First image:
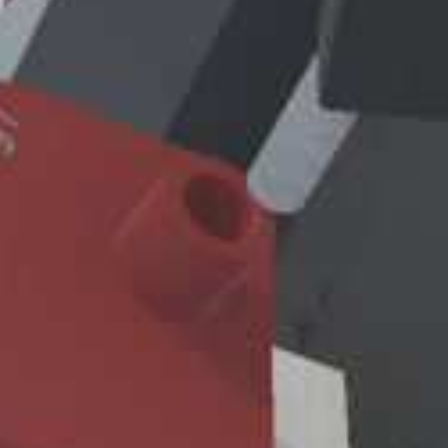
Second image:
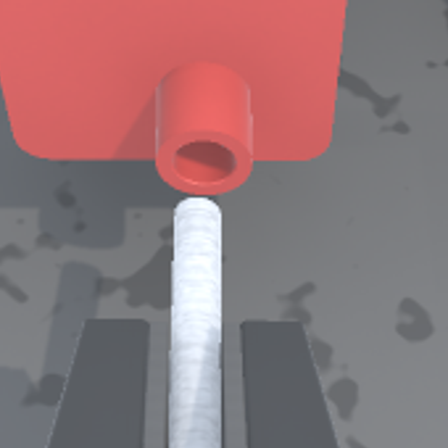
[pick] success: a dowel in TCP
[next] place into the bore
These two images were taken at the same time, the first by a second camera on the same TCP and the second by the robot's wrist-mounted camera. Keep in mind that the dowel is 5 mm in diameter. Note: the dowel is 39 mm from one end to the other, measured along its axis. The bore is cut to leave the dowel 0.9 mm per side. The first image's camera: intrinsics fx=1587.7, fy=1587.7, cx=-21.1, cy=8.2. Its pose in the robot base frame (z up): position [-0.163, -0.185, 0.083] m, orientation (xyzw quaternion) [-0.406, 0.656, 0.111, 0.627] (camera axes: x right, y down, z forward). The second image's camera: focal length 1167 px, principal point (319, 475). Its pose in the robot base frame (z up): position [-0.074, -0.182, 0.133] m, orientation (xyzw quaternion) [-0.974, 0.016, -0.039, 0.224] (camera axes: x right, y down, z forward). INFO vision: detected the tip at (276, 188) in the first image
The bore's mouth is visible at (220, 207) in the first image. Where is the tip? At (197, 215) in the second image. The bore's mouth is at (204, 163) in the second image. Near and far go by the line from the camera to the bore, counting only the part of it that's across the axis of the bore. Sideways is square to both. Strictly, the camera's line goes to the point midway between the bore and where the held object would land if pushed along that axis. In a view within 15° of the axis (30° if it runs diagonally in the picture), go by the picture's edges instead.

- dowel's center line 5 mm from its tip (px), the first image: (299, 148)
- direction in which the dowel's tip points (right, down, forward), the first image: [-0.24, 0.69, 0.68]
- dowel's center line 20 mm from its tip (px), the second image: (196, 355)
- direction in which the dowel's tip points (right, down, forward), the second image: [-0.05, -0.81, 0.58]
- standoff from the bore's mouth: 5.1 mm
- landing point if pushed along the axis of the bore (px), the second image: (197, 177)
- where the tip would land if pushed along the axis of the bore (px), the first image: (244, 223)
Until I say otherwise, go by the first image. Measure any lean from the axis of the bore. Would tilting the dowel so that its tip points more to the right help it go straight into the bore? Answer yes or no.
no
